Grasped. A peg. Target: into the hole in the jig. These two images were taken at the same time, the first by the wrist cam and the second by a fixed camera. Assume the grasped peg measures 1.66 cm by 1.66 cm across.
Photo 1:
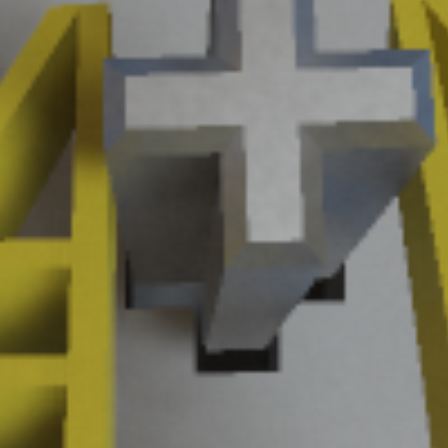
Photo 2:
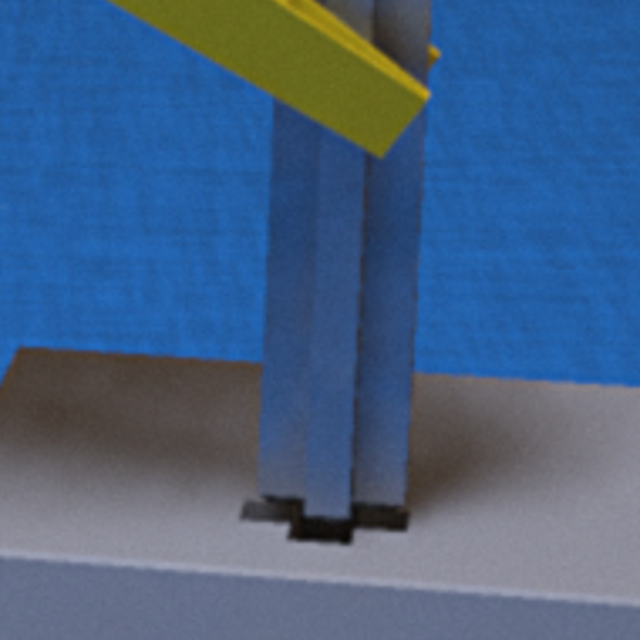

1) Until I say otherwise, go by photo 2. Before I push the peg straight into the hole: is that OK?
Yes. It's lined up and straight, so slide it straight in.
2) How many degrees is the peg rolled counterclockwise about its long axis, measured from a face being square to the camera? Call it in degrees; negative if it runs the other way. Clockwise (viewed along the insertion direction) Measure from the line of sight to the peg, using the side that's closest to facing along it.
-3
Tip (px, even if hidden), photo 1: (231, 254)
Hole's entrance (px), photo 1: (234, 263)
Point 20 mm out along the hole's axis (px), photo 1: (243, 234)
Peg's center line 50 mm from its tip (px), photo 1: (256, 153)
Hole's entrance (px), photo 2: (325, 516)
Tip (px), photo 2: (331, 502)
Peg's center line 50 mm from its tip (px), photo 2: (351, 78)
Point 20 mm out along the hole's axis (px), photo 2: (332, 349)
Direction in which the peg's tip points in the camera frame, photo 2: [0.00, 0.97, 0.26]
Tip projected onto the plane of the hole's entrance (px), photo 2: (330, 516)
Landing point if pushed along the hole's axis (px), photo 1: (231, 256)
